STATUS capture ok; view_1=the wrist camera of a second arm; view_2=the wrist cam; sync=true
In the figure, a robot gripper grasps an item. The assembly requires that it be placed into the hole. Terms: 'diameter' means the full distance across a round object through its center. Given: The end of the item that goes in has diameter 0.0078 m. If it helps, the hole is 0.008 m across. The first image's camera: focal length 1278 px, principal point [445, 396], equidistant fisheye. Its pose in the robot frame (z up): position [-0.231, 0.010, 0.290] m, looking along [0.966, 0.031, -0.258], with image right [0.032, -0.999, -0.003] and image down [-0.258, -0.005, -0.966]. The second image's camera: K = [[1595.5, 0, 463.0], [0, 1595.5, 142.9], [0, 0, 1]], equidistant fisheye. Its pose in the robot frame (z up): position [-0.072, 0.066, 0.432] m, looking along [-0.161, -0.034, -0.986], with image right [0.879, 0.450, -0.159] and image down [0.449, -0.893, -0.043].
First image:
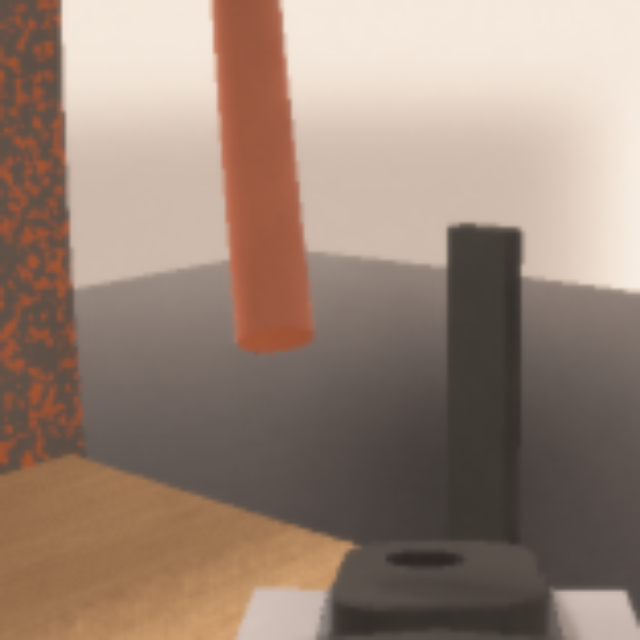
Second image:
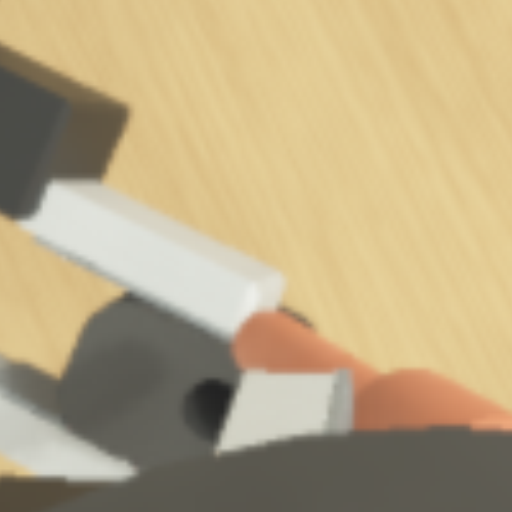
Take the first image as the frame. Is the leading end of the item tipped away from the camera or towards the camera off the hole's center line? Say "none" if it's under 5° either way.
towards

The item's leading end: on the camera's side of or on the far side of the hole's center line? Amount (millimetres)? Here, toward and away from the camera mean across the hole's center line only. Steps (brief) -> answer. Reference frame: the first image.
The first image: leading end at [275, 339], hole at [425, 558]
The second image: leading end at [267, 344], hole at [213, 410]
Let g be the gap along the axis, d the offset away from the first image's camera, and s the offset to the right in the first image
s ≈ -14.6 mm
In the first image it looks 21.3 mm out along the axis: 0.98 g + 0.2 d + 0.01 s = 21.3
In the second image it looks 0.4 mm across the axis (right is positive): 0.96 d + 0.27 s = 0.4
Solving: g = 21.0 mm, d = 4.5 mm
Final answer: far side, 4.5 mm

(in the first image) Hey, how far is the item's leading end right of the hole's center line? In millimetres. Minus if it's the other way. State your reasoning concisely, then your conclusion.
Leading end at [275, 339], hole at [425, 558]
Gap along the axis ≈ 21.0 mm
Pushed straight in, it lands at [278, 550]
Its miss has a component of 147.2 px left
Scale that way ≈ 10.1 px/mm
Offset = 147.2 / 10.1 = 14.6 mm
Final answer: -14.6

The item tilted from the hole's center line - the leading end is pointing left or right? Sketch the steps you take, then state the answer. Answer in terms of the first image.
Leading end at [275, 339]
30 mm back along its center line: [251, 74]
If it were straight, that would be at [277, 38]
The difference has a component of 31.8 px left
At about 9.61 px/mm, that's 31.8 / 9.61 = 3.3 mm
Its back end leans asin(3.3 / 30) = 6° that way, so its leading end points right
Final answer: right
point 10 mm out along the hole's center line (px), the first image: [425, 456]
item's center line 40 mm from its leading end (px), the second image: [380, 423]
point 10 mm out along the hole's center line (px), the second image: [200, 428]
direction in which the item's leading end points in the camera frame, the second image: [-0.36, -0.05, 0.93]
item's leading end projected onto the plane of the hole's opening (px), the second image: [287, 316]

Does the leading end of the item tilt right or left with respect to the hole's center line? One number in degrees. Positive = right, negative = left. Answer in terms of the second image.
-21

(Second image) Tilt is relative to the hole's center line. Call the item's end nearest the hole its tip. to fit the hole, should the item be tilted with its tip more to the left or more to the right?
right

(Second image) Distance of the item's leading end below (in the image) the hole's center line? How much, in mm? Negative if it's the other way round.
-12.0
